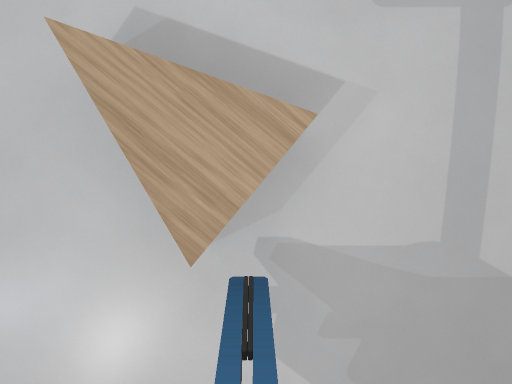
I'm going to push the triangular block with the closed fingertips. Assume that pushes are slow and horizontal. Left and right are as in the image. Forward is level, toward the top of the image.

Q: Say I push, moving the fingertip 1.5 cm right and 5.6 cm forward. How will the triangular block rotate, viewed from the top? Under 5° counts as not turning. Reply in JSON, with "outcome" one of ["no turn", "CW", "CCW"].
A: {"outcome": "CCW"}

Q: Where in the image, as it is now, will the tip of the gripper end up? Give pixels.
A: (289, 131)

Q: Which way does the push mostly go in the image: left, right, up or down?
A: up
